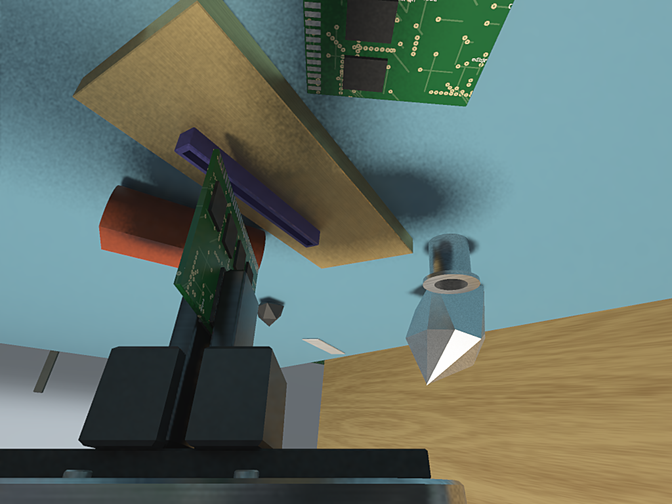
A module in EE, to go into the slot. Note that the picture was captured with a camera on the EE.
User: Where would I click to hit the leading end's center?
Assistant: [240, 220]

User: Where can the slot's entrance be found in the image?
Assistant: [259, 207]

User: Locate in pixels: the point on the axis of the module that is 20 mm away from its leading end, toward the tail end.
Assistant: [231, 266]

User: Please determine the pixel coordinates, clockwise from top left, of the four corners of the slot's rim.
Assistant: [181, 153], [189, 150], [313, 244], [307, 245]

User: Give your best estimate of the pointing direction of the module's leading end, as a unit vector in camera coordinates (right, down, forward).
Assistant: [0.00, -0.82, 0.57]

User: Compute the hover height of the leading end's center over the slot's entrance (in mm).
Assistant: 6.4 mm

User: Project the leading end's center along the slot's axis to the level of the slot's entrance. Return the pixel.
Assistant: [244, 205]

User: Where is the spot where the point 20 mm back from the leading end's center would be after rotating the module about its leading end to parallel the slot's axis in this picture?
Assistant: [229, 270]

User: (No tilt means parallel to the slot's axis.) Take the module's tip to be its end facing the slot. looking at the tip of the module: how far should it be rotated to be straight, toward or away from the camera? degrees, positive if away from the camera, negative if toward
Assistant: -10°

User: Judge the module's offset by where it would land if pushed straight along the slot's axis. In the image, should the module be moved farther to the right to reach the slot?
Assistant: Yes

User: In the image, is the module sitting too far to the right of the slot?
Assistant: No

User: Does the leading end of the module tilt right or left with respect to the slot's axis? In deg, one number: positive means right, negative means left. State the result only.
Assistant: -1

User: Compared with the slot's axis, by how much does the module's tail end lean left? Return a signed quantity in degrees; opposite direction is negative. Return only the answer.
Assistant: -1

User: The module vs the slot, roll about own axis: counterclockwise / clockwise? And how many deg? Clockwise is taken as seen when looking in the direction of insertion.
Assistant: Clockwise, 31°

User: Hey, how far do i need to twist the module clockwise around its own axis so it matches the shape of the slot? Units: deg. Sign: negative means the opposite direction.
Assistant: -31
